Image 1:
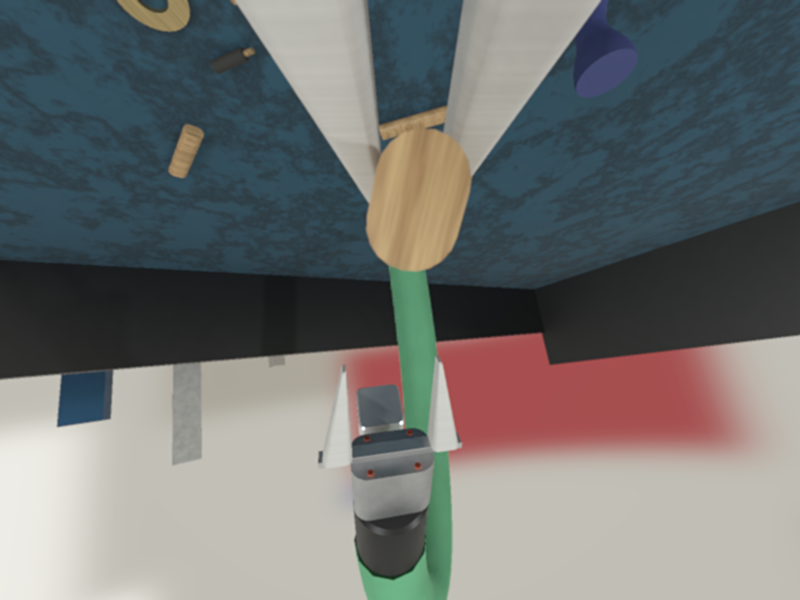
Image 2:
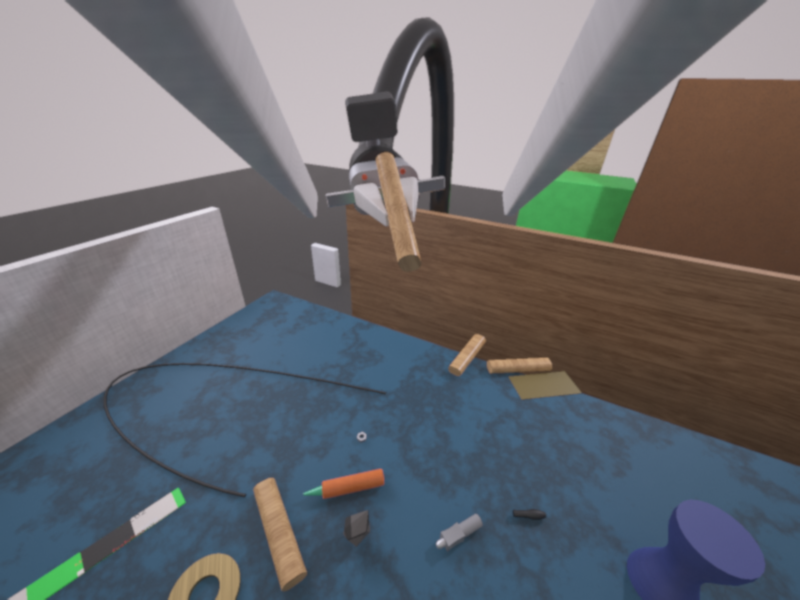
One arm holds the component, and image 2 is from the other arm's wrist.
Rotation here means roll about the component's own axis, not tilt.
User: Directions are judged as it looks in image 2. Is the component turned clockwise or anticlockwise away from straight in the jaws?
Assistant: Anticlockwise

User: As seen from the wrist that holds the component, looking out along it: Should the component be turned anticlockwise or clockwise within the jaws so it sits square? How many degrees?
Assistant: 14° anticlockwise

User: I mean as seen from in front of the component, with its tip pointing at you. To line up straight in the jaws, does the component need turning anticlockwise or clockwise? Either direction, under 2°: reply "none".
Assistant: Clockwise

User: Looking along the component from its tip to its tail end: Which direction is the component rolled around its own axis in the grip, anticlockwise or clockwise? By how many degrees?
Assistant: 14° anticlockwise
